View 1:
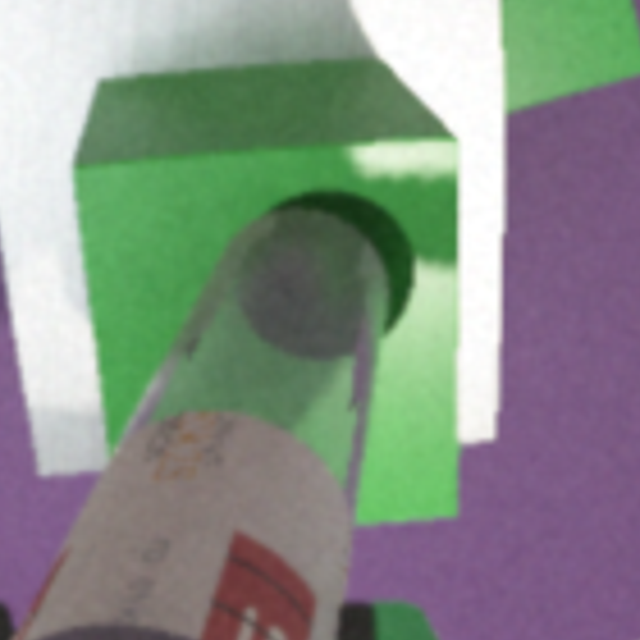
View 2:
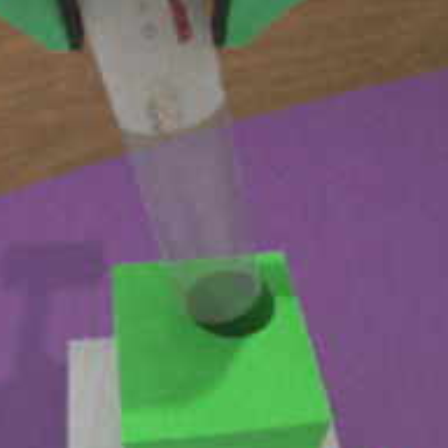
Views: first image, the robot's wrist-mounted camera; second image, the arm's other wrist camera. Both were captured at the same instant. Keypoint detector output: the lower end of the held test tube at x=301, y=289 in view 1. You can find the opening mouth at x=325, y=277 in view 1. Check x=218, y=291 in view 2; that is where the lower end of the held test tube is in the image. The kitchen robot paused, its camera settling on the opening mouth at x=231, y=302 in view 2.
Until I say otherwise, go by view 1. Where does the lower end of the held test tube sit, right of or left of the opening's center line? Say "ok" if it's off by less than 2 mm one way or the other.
left
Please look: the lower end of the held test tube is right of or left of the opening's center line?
left
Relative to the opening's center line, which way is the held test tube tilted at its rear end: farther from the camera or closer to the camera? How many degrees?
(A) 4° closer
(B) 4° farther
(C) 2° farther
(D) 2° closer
A
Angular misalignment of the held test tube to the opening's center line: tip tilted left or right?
right
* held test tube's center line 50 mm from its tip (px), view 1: x=240, y=471
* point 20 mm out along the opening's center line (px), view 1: x=345, y=334
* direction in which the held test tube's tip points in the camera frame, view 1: [0.20, -0.50, 0.84]
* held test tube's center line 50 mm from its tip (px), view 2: x=180, y=142
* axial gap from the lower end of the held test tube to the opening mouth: 4.8 mm
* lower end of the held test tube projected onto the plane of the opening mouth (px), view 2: x=217, y=303
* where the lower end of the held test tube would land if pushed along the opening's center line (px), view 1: x=297, y=277
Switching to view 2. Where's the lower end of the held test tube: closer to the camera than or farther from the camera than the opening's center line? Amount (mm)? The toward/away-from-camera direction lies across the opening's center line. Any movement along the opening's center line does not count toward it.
closer, 0.6 mm
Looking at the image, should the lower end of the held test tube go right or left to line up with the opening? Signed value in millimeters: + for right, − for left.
3.8
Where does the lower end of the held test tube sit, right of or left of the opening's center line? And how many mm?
left, 3.8 mm
